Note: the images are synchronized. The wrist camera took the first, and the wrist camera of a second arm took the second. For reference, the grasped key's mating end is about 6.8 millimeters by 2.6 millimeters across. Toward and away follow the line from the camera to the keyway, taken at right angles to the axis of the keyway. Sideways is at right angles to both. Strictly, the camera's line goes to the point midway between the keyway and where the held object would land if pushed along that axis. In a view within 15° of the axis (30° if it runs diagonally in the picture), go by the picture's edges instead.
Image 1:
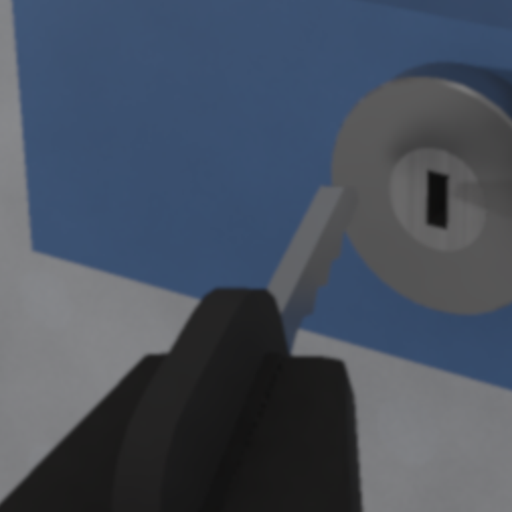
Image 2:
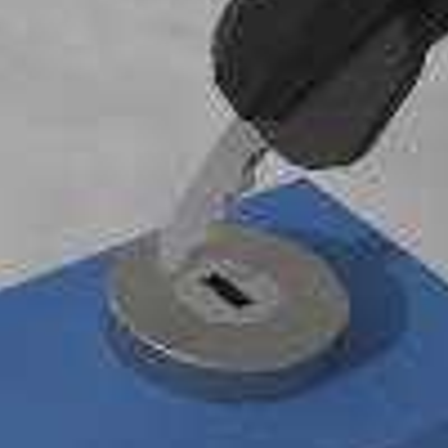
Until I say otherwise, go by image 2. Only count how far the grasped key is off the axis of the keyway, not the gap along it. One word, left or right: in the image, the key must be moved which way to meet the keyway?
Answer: right
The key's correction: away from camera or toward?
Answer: Away from the camera.
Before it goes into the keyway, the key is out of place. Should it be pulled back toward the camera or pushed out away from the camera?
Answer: Pushed out
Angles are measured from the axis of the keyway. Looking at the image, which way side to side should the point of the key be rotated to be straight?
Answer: Right
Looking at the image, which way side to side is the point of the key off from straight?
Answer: Left
